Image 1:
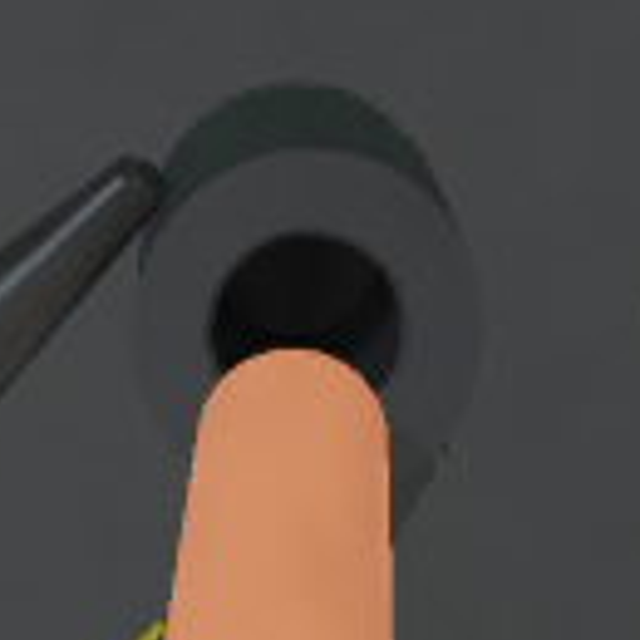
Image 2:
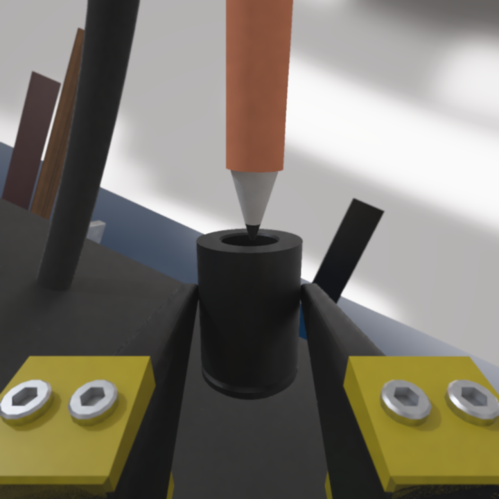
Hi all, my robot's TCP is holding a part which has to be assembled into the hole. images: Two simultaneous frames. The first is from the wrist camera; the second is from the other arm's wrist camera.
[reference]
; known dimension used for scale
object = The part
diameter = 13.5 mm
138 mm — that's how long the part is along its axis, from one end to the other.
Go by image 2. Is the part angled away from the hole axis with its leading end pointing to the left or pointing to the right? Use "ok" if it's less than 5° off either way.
ok

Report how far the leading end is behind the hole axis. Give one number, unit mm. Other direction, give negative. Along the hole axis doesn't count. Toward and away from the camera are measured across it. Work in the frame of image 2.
-2

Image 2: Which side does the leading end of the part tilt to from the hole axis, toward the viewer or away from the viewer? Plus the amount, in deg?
6° away

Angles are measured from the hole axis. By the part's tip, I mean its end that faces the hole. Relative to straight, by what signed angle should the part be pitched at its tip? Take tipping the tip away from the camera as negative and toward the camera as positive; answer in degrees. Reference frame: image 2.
+6°

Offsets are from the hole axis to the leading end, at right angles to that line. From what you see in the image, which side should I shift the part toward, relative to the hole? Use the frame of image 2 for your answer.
The left

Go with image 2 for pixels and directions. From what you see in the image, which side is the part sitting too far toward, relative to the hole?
The right
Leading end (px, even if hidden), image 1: [297, 362]
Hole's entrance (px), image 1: [307, 335]
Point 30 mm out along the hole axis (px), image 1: [321, 437]
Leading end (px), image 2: [252, 239]
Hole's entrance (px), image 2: [249, 238]
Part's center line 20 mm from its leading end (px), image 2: [254, 158]
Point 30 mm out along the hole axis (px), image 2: [249, 115]
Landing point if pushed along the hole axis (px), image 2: [252, 240]
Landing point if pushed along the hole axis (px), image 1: [297, 361]

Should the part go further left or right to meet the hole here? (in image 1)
right

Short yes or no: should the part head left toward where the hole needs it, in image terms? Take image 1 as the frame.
No
